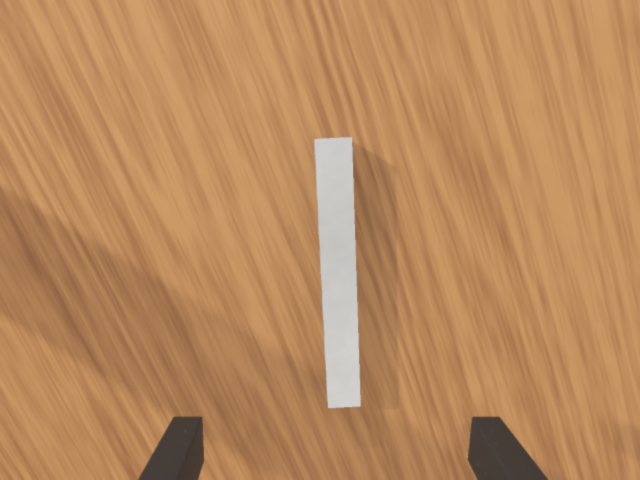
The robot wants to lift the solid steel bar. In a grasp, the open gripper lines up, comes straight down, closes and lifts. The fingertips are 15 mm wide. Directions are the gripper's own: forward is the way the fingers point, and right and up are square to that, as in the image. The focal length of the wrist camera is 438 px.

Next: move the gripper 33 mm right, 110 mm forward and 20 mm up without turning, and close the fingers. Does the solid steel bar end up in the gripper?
Yes

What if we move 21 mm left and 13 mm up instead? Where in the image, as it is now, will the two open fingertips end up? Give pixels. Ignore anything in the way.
(126, 398) and (401, 398)

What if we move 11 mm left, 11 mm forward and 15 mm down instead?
(179, 456) and (420, 455)

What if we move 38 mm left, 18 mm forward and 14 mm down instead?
(104, 441) and (338, 441)

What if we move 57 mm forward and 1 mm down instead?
(234, 354) and (421, 355)
